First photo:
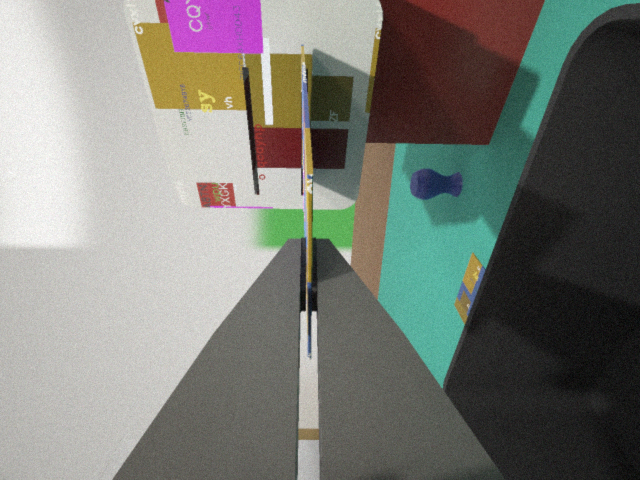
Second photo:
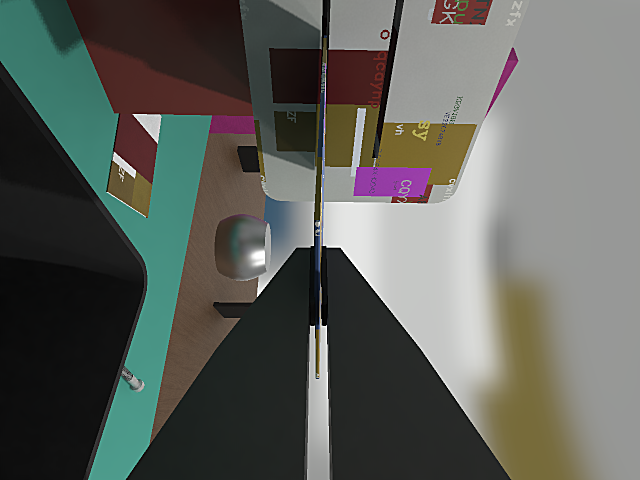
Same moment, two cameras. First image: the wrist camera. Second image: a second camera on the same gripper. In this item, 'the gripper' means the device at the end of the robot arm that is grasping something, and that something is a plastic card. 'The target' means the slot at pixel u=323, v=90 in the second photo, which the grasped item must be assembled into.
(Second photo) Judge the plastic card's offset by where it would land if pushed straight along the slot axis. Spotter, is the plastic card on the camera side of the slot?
No

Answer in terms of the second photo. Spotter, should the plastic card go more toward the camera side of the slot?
Yes

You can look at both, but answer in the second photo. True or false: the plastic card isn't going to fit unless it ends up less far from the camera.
True
